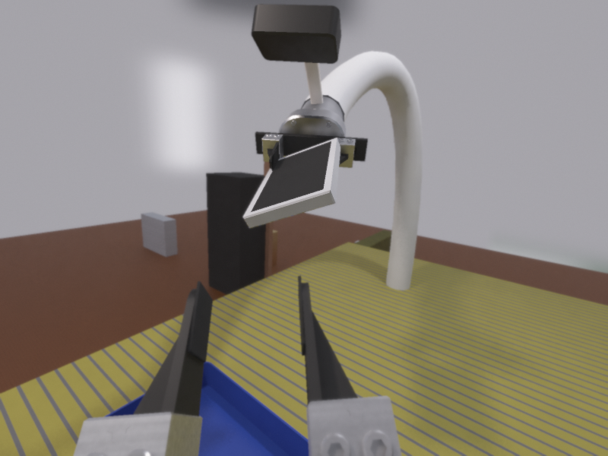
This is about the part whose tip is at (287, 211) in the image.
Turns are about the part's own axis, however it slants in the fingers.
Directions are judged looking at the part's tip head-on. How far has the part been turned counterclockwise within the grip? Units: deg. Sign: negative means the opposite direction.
23.6

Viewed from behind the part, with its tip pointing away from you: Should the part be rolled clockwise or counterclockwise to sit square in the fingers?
counterclockwise

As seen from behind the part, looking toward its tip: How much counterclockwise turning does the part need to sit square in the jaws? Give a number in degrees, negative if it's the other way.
23.6

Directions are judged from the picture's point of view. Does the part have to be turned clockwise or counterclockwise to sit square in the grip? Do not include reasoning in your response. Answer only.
clockwise
